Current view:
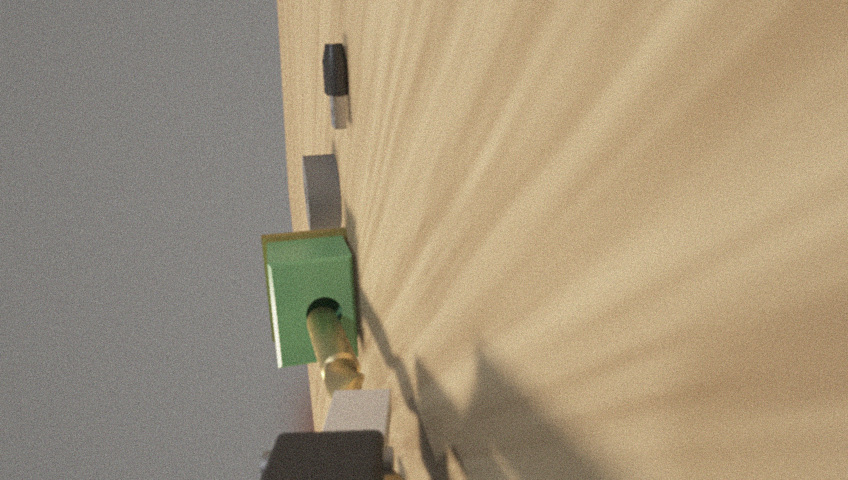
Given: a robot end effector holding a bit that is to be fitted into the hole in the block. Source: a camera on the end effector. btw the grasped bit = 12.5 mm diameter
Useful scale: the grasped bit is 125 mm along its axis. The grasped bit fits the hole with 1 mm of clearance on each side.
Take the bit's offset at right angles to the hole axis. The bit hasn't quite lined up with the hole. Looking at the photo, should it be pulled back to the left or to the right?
It should be pulled back to the right.
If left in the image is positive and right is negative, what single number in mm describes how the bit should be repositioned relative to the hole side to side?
-1.5 mm
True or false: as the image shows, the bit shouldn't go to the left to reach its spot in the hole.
True
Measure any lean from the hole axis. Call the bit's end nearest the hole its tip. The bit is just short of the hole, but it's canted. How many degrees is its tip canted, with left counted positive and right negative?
+2°
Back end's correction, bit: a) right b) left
b
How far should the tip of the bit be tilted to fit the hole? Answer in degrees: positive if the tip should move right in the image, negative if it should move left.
+2°
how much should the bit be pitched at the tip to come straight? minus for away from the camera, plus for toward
+4°
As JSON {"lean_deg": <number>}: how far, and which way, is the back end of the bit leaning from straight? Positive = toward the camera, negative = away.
{"lean_deg": 4}
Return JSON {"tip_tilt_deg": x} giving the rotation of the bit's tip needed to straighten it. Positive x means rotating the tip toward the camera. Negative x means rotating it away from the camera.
{"tip_tilt_deg": 4}
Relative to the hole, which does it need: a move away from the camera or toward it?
toward
